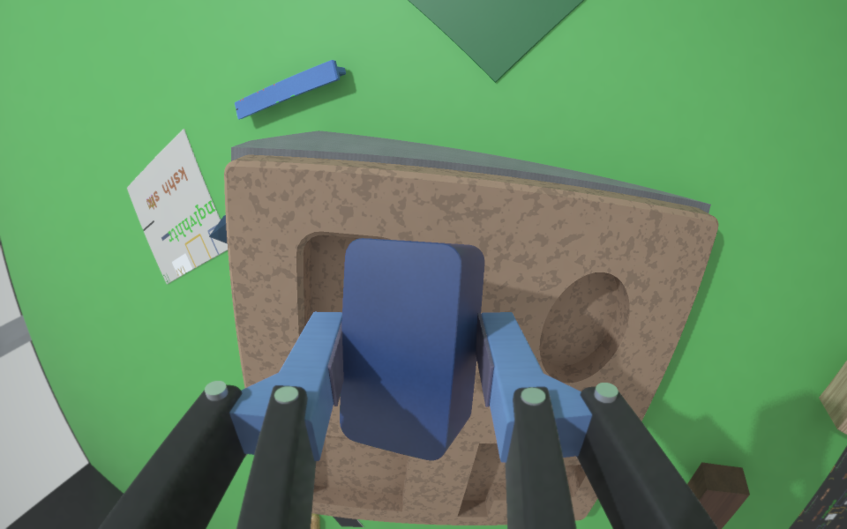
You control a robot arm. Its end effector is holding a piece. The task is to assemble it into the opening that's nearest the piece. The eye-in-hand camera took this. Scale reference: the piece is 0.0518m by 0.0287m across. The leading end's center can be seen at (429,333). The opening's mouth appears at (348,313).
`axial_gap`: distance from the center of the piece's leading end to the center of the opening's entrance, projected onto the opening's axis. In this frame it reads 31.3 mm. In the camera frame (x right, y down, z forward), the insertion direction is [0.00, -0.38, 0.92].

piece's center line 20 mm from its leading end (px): (401,349)
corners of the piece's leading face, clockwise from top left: (388,239), (486,245), (470,426), (379,407)
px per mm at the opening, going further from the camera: 2.3
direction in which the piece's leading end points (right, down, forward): [0.35, -0.02, 0.94]
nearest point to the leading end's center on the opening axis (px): (333,365)
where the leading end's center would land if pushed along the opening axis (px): (427,285)

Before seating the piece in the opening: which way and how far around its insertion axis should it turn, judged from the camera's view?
clockwise 6°

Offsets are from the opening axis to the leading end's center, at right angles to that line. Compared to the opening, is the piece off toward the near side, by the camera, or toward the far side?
Toward the near side, 16.2 mm.

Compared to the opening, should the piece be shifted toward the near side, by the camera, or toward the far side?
Toward the far side, 16.2 mm.

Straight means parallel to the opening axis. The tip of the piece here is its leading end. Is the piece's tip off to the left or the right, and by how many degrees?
The right, 24°

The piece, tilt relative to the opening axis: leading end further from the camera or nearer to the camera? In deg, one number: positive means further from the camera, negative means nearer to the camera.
18
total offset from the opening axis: 31.0 mm
